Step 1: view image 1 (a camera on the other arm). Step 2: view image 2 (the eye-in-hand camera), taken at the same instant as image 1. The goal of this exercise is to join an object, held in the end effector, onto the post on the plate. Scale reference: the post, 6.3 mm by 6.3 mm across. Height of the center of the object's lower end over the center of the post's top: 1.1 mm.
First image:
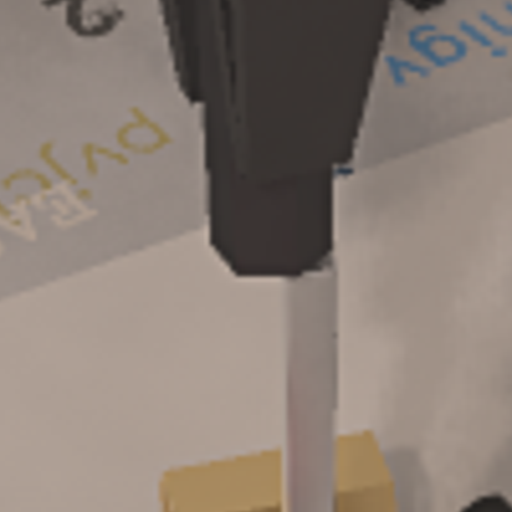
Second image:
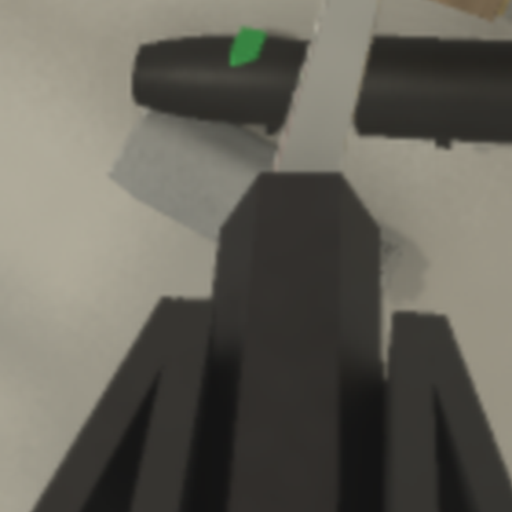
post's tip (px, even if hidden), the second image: (282, 251)
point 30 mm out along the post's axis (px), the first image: (308, 30)

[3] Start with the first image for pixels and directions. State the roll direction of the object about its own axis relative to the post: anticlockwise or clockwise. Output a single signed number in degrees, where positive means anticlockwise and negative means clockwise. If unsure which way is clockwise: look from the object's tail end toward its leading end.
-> -13.1

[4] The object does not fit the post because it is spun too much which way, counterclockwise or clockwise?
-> clockwise
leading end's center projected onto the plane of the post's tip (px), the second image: (302, 217)
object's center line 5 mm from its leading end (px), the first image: (270, 210)

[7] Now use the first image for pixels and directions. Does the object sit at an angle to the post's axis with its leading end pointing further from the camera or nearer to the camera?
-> nearer

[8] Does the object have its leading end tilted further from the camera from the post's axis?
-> no
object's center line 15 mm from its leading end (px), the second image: (293, 360)
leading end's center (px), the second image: (300, 225)
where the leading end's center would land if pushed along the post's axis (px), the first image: (272, 256)
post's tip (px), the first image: (308, 256)

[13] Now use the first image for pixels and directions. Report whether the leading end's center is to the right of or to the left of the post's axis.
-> left
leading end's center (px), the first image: (272, 249)

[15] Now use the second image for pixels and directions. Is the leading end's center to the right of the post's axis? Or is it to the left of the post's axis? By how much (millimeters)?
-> 0.9 mm right

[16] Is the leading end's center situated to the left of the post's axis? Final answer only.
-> no
